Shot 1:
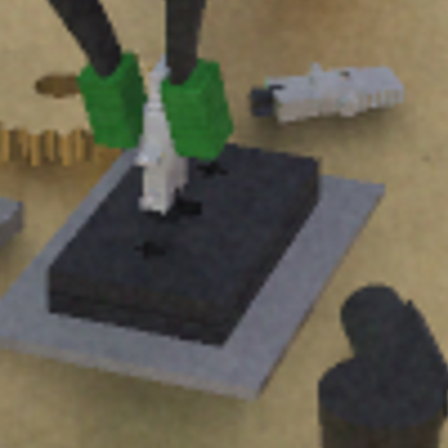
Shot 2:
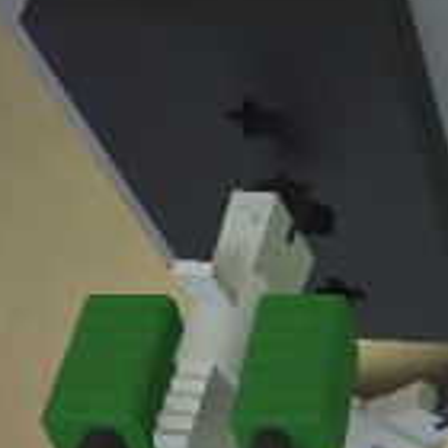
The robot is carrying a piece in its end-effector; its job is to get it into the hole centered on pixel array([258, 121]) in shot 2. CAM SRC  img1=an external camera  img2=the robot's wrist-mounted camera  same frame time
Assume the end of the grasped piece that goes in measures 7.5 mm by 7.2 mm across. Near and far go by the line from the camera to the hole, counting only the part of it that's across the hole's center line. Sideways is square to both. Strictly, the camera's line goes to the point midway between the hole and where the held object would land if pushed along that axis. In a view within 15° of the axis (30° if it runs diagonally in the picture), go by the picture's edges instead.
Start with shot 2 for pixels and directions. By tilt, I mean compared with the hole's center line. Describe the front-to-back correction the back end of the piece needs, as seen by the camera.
Leaning toward the camera
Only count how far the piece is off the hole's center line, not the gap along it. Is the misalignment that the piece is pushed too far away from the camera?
Yes
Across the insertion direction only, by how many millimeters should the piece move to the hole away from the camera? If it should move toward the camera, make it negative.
-8.2 mm
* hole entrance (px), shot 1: (151, 249)
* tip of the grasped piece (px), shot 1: (162, 217)
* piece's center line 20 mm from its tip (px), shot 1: (166, 140)
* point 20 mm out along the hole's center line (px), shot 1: (149, 170)
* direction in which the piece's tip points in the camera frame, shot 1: [-0.04, 0.83, 0.56]
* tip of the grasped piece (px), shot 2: (287, 188)
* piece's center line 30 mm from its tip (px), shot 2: (218, 395)
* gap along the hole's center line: 2.5 mm
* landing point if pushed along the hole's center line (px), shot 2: (292, 172)
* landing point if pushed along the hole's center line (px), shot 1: (162, 226)
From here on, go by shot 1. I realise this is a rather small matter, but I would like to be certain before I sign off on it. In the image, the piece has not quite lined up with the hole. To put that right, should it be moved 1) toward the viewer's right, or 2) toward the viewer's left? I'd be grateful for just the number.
2
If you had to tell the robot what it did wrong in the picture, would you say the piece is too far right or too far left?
I'd say it's too far right.
